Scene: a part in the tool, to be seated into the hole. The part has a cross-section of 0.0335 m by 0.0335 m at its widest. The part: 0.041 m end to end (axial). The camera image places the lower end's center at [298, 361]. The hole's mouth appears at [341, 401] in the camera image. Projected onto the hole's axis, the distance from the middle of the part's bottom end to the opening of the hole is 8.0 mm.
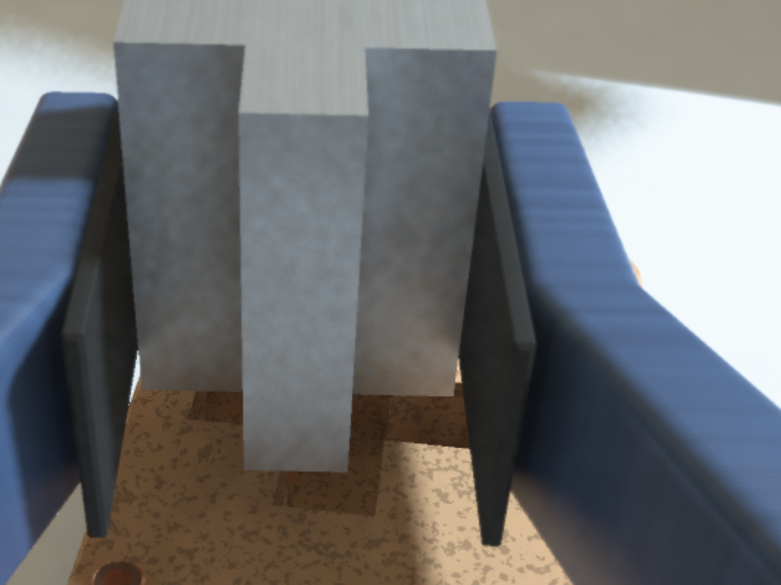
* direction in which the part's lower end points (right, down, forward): [-0.02, 0.77, 0.63]
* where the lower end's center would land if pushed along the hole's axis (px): [297, 413]
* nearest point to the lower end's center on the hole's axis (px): [343, 349]
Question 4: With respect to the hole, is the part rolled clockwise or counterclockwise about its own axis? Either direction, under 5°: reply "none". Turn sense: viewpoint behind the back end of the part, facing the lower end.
counterclockwise
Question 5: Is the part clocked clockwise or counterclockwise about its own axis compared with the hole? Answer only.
counterclockwise
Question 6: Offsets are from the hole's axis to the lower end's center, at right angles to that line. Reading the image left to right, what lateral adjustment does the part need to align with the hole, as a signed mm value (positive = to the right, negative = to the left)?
+5 mm
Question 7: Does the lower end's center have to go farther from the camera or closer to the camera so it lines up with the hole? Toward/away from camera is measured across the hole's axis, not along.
farther
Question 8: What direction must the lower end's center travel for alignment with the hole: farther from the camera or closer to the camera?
farther
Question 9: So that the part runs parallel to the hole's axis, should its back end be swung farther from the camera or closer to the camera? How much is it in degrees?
0°
